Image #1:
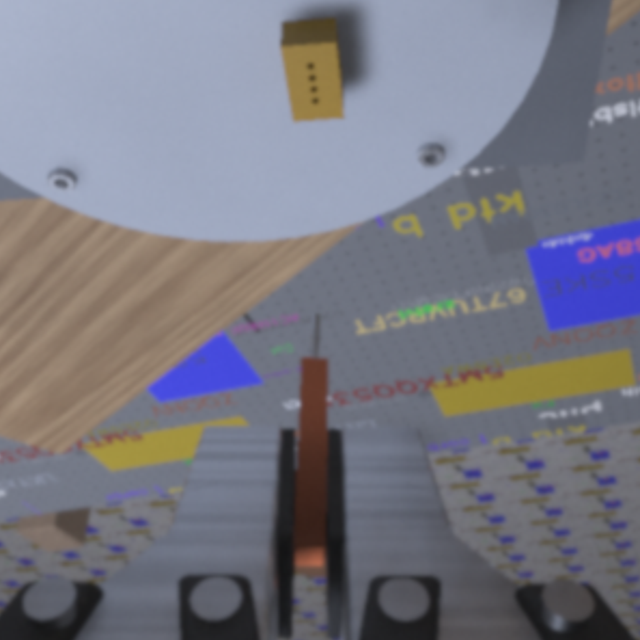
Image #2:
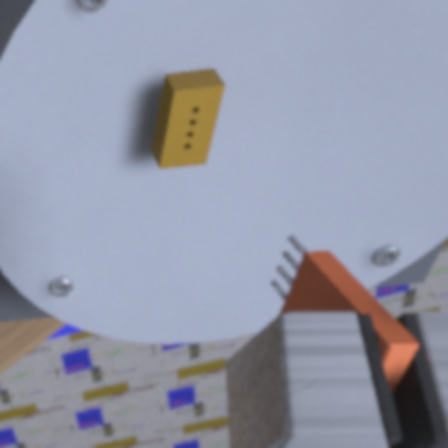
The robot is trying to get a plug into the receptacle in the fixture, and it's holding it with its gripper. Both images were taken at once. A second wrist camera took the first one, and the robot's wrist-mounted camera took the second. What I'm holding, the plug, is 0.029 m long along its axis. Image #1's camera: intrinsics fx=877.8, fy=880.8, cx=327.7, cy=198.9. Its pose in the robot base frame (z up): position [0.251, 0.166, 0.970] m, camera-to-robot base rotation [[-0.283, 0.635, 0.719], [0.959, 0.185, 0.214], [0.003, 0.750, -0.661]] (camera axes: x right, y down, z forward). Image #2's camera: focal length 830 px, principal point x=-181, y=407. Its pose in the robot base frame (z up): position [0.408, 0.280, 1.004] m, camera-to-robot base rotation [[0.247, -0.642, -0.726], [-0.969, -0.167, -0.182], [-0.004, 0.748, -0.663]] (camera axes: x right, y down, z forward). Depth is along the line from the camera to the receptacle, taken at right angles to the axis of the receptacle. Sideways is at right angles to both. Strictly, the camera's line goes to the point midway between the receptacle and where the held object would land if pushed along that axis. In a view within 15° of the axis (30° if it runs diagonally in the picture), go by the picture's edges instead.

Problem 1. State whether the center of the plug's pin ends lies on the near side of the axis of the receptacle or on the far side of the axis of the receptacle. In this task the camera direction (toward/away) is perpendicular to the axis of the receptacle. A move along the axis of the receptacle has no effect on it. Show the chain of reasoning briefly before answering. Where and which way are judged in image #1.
Image #1: tip at x=316, y=327, receptacle at x=313, y=84
Image #2: tip at x=282, y=260, receptacle at x=191, y=129
Let g be the gap along the axis, d the offset away from image #1's camera, and s the offset to the right in image #1
s ≈ 0.8 mm
In image #1 it looks 32.8 mm out along the axis: 0.66 g + 0.75 d = 32.8
In image #2 it looks 24.1 mm out along the axis: 0.6 g - 0.62 d - 0.5 s = 24.1
Solving: g = 45.1 mm, d = 4.1 mm
So: Far side
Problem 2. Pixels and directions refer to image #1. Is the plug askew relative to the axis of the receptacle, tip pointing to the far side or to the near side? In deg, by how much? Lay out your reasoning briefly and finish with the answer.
If it were straight, the plug would be seen about 57° from end-on
It's seen about 65° from end-on
Its back end leans 65 - 57 = 8° to the far side, so its tip points to the near side
So: 8 deg to the near side
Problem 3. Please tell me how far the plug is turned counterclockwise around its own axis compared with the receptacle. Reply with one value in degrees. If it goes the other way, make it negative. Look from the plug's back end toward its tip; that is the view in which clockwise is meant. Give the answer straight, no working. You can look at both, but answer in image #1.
-6
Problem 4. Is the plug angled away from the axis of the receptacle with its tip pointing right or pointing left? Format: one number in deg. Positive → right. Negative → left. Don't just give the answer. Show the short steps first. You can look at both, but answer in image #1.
Tip at x=316, y=327
20 mm back along its center line: x=311, y=475
If it were straight, that would be at x=315, y=467
The difference has a component of 3.1 px left
At about 8.15 px/mm, that's 3.1 / 8.15 = 0.4 mm
Its back end leans asin(0.4 / 20) = 1° that way, so its tip points right
So: +1
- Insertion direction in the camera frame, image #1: [0.00, -0.75, 0.66]
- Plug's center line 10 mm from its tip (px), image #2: x=313, y=296
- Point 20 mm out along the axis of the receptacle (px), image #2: x=224, y=189
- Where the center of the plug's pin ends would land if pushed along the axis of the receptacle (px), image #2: x=194, y=108
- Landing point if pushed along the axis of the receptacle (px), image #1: x=317, y=103
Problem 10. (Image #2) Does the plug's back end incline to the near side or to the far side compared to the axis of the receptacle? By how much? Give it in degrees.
6 deg to the near side
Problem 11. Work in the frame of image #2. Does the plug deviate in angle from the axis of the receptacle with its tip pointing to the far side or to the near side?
Far side
